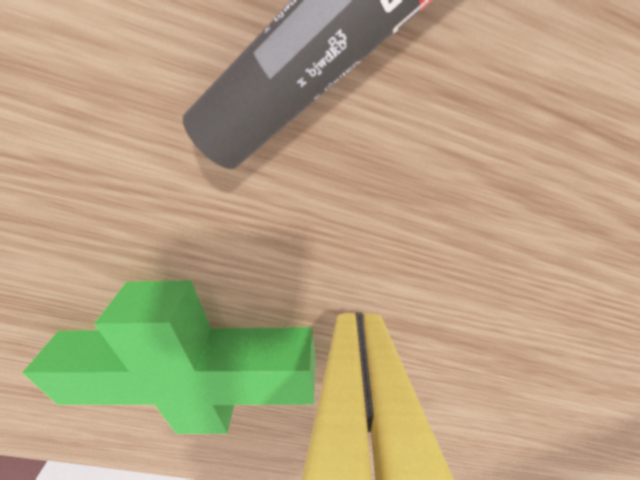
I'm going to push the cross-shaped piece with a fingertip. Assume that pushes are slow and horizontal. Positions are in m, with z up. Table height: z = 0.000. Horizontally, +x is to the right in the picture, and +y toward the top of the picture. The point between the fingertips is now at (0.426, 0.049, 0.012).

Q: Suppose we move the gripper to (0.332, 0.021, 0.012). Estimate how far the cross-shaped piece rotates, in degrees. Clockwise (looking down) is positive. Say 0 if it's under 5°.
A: -35
